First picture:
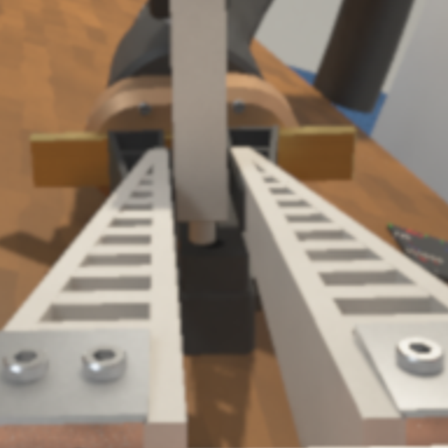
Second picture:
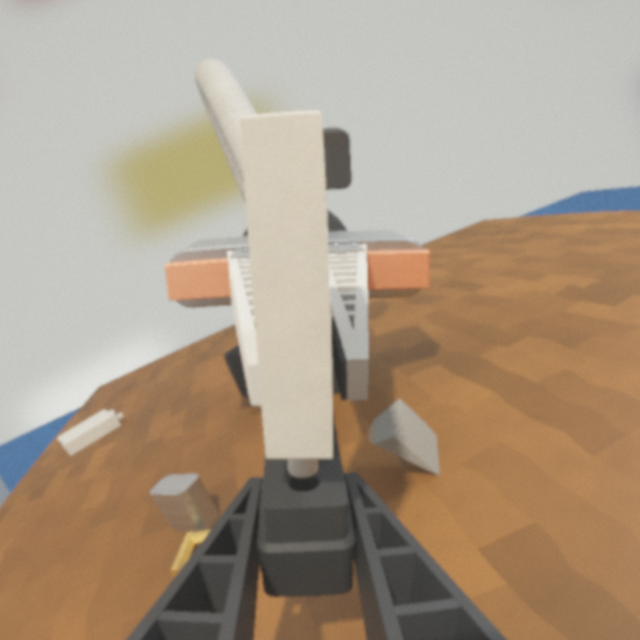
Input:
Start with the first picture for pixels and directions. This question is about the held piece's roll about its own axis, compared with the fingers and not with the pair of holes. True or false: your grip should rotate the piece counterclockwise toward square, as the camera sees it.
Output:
True
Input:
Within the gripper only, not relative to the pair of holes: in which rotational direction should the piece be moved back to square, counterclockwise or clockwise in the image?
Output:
Counterclockwise
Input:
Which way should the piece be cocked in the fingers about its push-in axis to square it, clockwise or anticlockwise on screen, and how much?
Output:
anticlockwise, 4°
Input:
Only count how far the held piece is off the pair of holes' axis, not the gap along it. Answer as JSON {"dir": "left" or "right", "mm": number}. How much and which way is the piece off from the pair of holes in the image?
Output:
{"dir": "left", "mm": 1}
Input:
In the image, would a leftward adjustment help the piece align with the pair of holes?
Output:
No
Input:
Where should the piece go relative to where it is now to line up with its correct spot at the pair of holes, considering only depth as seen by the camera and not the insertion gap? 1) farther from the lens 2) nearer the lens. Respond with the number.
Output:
1
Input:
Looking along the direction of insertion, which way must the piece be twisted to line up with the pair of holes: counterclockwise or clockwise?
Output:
counterclockwise
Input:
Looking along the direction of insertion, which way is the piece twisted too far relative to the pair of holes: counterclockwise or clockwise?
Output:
clockwise
